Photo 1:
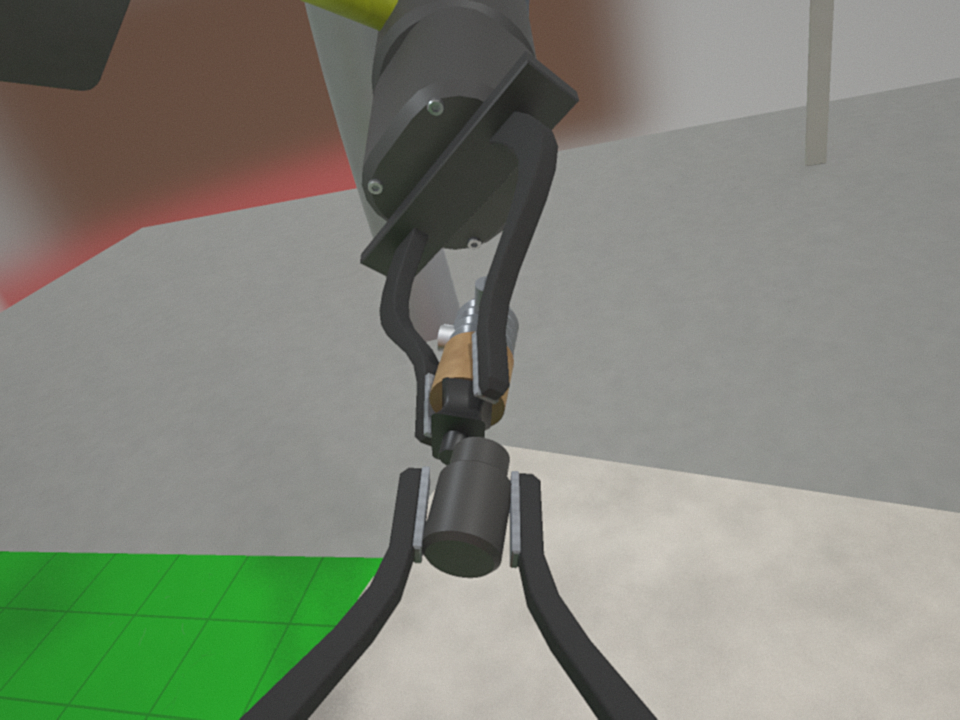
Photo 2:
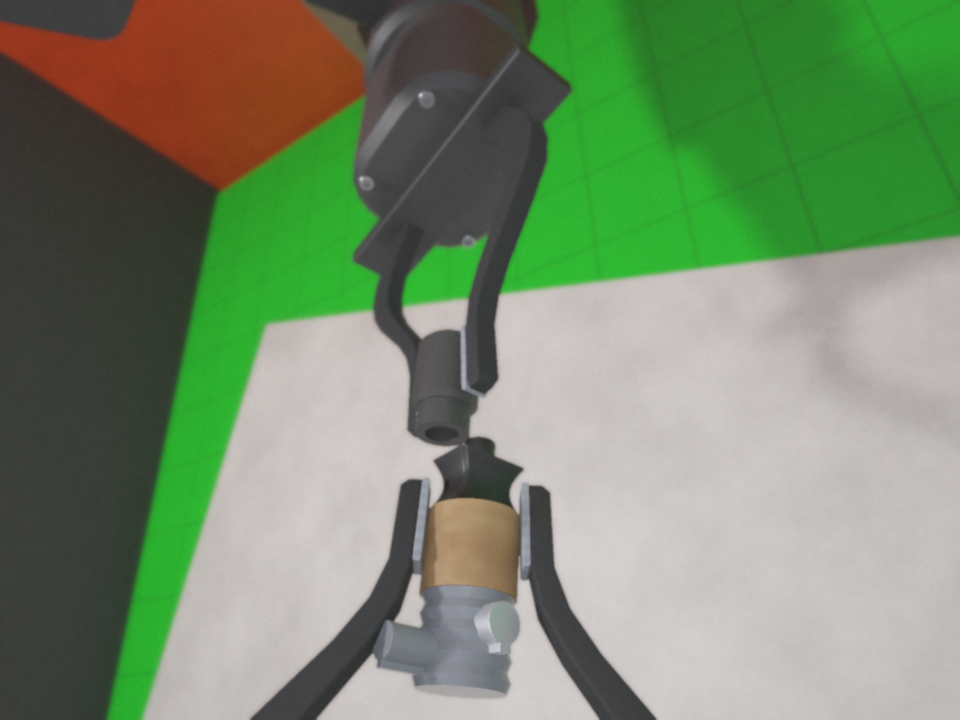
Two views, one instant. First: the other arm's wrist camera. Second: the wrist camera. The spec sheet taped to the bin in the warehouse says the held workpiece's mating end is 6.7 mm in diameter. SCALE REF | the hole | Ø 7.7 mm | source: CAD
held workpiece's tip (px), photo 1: (453, 459)
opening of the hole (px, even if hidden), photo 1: (481, 456)
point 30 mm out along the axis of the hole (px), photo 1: (501, 359)
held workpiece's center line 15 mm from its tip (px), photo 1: (465, 408)
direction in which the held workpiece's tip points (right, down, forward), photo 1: [-0.17, 0.69, -0.71]
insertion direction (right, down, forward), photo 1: [-0.17, 0.67, -0.72]
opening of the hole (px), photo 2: (442, 434)
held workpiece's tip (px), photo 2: (480, 443)
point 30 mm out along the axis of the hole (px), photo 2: (429, 575)
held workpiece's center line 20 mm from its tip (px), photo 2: (473, 534)
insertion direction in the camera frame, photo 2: [0.05, -0.83, 0.56]
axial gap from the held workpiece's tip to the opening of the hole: 2.5 mm
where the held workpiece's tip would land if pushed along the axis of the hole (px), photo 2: (480, 432)
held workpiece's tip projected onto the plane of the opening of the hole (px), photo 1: (450, 467)
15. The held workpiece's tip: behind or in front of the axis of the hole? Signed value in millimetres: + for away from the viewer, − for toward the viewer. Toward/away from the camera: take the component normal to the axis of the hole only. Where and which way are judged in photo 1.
6.4
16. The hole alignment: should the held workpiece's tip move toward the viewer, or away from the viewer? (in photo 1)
toward
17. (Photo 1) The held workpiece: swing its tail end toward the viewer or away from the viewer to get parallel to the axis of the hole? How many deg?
1° away
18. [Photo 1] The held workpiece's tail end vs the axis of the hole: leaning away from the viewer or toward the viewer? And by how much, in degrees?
1° toward
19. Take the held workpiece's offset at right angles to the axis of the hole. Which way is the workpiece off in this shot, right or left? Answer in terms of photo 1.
It's off to the left.
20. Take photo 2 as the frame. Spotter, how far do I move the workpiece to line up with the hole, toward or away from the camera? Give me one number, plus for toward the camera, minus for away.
-2.2 mm
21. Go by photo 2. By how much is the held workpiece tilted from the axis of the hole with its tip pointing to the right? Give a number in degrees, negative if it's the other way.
1
